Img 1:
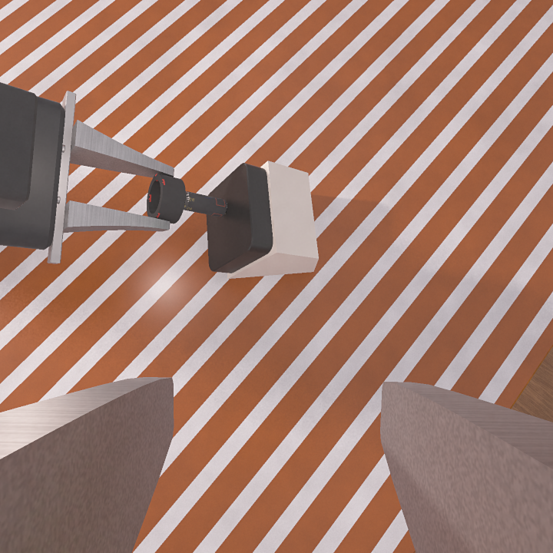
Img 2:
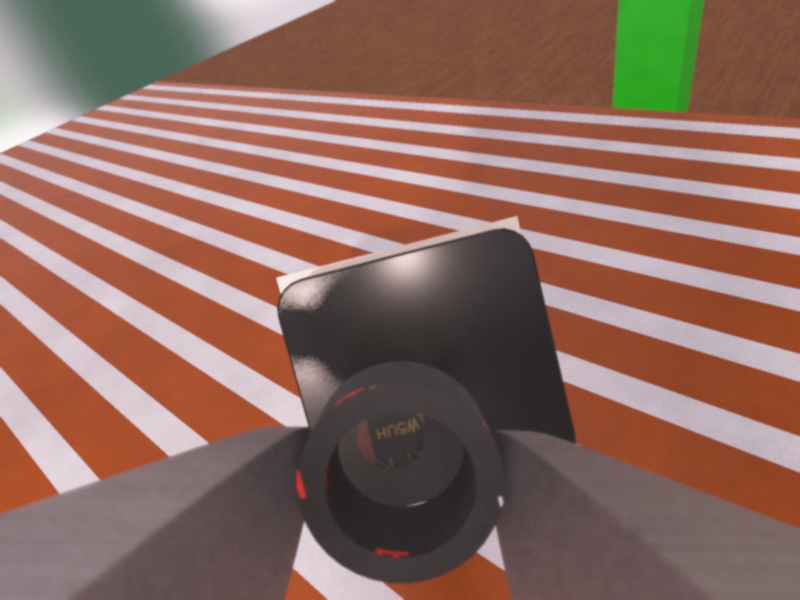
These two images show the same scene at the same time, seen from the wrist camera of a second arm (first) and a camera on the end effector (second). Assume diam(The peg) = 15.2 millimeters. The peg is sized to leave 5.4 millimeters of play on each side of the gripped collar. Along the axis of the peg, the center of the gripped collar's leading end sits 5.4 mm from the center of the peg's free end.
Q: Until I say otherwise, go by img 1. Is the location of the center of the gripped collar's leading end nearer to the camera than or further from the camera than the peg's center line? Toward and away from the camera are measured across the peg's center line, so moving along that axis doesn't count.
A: Nearer

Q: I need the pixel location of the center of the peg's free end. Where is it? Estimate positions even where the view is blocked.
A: (182, 200)

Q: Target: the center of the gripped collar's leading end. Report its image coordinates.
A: (176, 201)

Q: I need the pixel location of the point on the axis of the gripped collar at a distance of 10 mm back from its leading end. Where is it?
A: (164, 199)

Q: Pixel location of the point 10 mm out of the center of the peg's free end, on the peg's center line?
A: (171, 197)

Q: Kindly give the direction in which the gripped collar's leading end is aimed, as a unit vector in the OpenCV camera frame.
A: [0.81, 0.08, 0.58]

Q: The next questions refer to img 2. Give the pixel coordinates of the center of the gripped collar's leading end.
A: (401, 446)

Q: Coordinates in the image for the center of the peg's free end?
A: (391, 439)

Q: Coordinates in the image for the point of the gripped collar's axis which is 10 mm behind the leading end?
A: (400, 466)

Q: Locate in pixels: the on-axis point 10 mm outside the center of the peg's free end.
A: (389, 458)

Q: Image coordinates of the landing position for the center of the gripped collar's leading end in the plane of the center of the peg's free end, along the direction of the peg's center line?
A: (401, 436)

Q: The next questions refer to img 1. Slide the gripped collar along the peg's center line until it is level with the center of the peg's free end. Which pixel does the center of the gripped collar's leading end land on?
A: (183, 202)
